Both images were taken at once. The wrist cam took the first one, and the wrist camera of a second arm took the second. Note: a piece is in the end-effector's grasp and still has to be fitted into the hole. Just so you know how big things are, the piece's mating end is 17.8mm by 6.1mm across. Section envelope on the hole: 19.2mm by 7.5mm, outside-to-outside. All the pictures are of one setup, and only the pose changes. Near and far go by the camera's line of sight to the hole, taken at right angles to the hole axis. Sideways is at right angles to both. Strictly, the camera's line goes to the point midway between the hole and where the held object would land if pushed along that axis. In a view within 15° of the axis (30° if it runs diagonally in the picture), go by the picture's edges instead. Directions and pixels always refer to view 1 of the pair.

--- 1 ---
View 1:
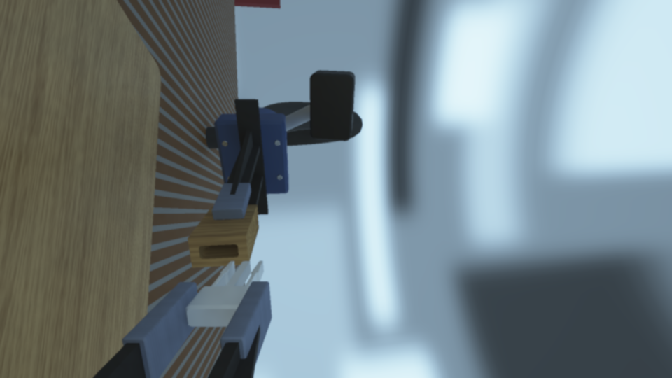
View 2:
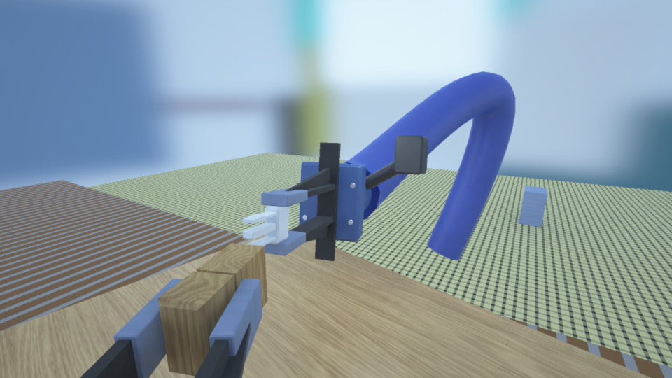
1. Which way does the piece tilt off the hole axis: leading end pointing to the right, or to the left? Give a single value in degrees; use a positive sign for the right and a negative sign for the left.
+9
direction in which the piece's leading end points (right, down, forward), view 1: [0.02, -0.23, 0.97]

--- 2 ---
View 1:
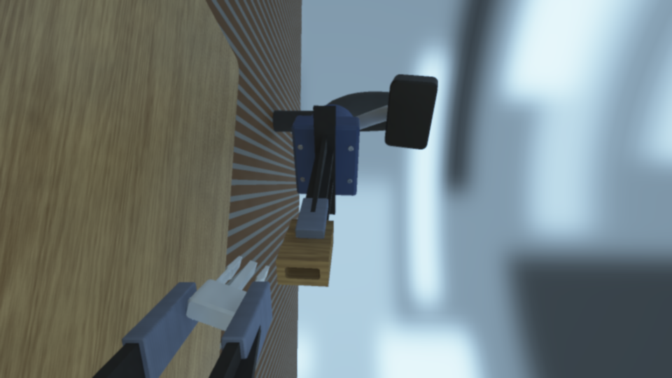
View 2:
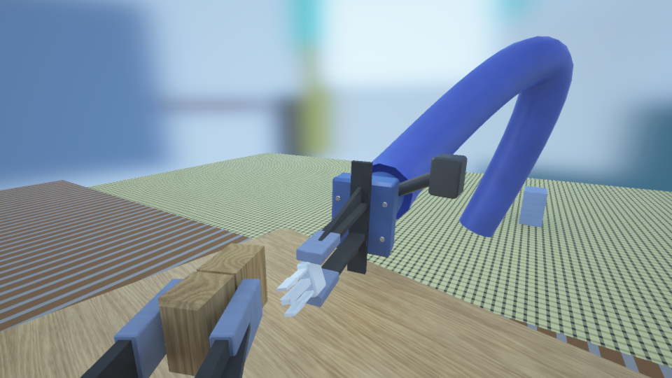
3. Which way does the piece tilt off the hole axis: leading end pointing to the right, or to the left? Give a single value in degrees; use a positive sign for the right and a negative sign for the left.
+6
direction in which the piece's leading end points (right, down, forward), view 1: [0.10, -0.23, 0.97]

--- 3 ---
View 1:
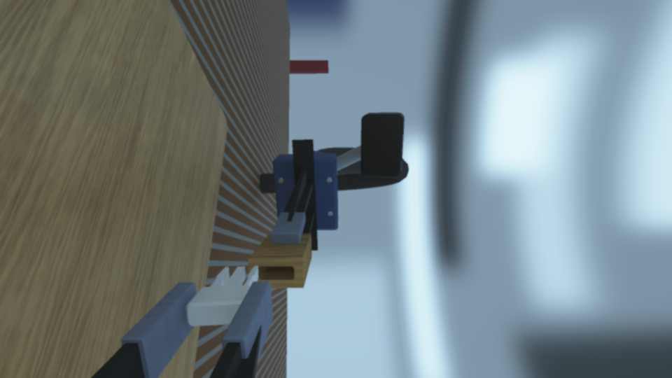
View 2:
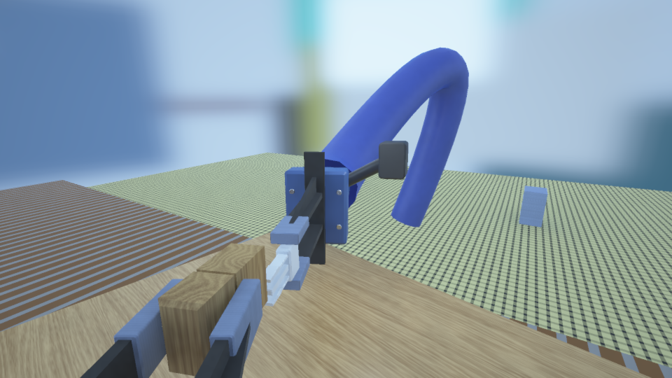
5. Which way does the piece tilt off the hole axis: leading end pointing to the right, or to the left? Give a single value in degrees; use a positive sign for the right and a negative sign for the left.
-5
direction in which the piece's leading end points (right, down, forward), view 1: [-0.07, -0.13, 0.99]

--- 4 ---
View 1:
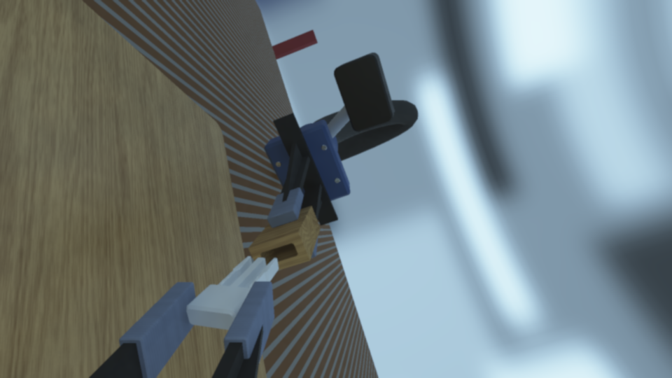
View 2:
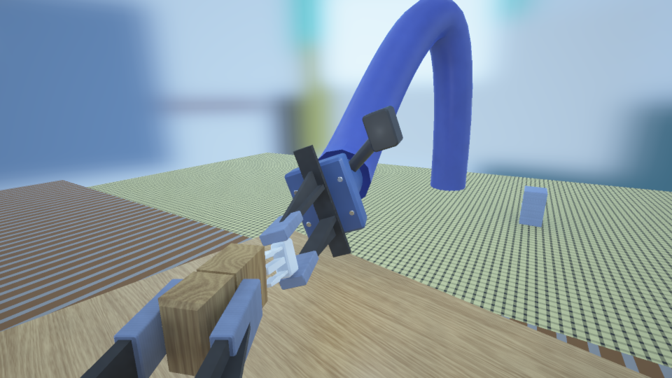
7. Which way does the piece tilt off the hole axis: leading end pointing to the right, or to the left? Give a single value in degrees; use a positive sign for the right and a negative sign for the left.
+8
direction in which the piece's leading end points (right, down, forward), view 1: [0.26, -0.31, 0.91]
